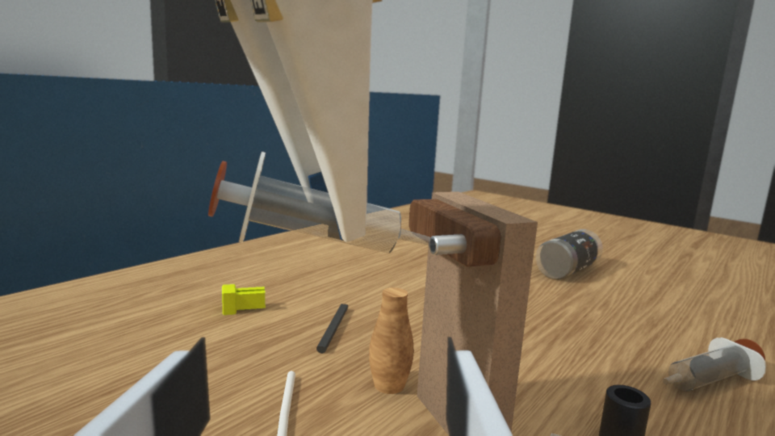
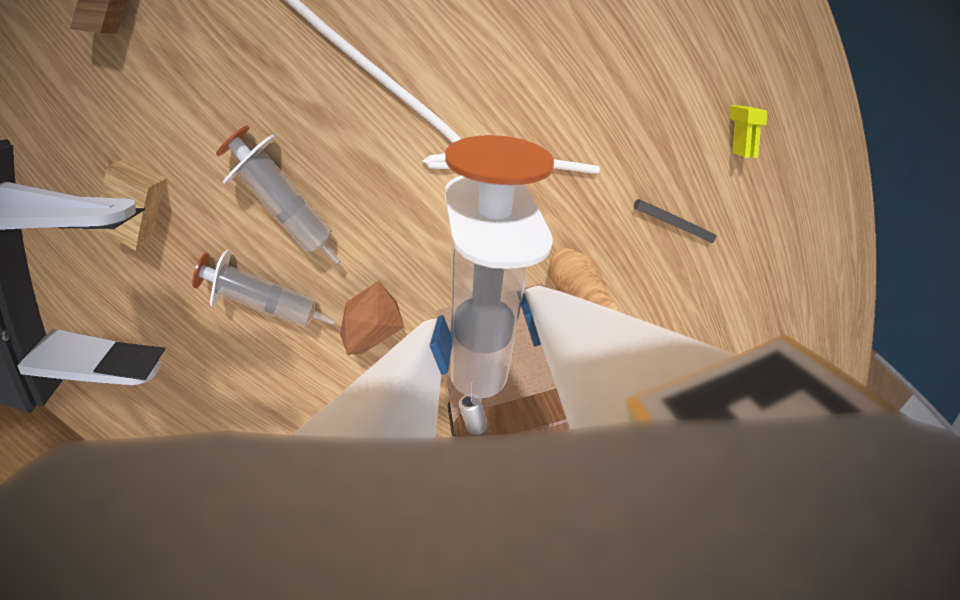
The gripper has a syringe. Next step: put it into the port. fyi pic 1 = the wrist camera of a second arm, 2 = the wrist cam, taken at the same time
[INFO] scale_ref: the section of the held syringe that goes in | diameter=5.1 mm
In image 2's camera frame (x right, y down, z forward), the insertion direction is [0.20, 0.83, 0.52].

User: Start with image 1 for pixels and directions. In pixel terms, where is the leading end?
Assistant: (428, 241)
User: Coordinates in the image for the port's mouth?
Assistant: (432, 245)
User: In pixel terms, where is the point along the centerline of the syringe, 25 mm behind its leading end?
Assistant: (379, 228)
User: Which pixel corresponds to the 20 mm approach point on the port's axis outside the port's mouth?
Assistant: (394, 248)
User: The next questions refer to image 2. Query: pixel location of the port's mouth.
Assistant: (469, 401)
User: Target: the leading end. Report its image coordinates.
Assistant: (476, 400)
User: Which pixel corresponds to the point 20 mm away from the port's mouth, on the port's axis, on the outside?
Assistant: (457, 364)
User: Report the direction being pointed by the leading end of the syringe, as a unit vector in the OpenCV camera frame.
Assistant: [-0.06, 0.72, 0.69]
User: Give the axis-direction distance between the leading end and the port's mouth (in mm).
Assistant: 0.8
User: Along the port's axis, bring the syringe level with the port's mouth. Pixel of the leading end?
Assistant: (476, 402)
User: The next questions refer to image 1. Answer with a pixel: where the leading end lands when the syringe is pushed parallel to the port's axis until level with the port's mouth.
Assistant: (430, 240)
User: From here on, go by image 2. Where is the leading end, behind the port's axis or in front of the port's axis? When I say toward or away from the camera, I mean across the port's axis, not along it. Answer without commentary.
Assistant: in front
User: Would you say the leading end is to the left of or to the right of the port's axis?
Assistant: right
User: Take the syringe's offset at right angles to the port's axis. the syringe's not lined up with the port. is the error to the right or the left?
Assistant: to the right
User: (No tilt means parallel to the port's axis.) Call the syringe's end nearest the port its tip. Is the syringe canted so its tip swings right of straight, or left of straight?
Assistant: Left
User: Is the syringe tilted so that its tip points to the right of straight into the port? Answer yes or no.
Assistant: no
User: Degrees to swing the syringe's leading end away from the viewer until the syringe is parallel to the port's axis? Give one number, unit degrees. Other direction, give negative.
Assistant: -15
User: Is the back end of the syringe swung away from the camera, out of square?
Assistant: No
